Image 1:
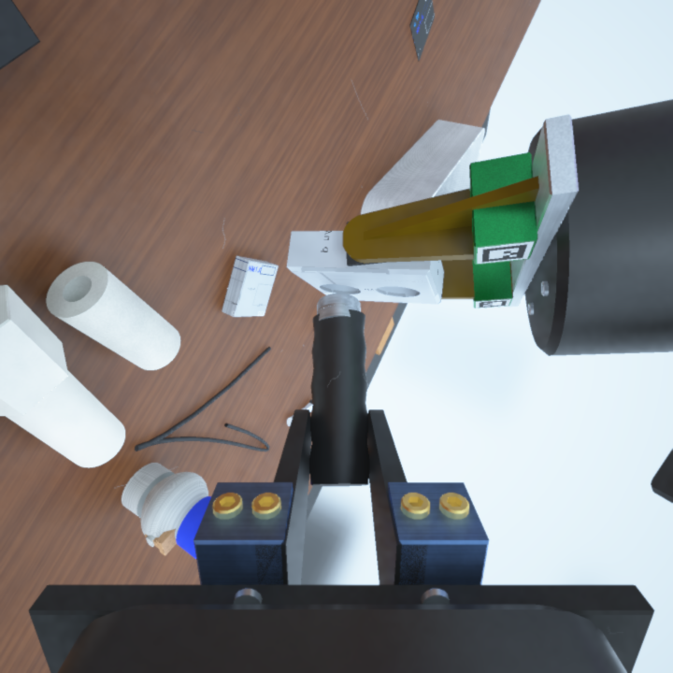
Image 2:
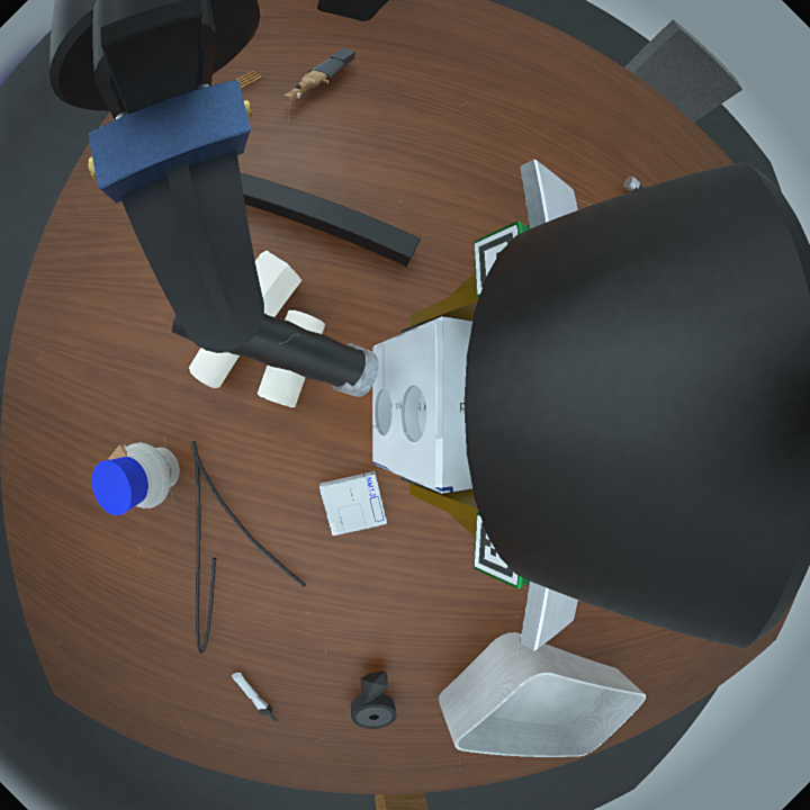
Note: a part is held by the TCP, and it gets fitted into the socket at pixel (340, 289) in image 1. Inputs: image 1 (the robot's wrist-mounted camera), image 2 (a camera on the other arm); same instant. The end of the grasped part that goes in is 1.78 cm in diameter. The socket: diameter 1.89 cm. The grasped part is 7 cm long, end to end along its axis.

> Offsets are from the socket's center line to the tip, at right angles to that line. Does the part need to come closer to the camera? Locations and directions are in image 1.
No.
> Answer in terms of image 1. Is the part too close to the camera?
Yes.
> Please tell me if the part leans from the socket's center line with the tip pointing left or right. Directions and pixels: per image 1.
Left
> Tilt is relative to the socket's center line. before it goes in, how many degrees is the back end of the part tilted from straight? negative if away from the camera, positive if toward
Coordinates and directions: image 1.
+17.9°
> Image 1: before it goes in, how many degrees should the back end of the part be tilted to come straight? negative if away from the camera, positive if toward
-17.9°
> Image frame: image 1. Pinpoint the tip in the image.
(338, 303)
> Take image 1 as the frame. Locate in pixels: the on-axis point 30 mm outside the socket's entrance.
(332, 355)
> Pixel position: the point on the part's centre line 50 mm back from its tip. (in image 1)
(339, 425)
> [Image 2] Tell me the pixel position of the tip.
(365, 374)
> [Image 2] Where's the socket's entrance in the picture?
(382, 412)
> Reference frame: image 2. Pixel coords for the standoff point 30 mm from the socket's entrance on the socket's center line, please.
(307, 412)
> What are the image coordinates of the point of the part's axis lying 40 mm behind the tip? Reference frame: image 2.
(265, 338)
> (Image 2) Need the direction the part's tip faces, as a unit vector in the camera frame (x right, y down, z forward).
[0.76, 0.25, 0.60]
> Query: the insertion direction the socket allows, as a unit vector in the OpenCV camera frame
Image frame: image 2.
[0.90, 0.00, 0.43]
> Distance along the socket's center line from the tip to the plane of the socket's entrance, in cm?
0.92 cm
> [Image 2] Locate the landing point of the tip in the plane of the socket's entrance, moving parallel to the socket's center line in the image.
(387, 375)
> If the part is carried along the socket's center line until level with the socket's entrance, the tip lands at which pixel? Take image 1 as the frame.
(341, 281)
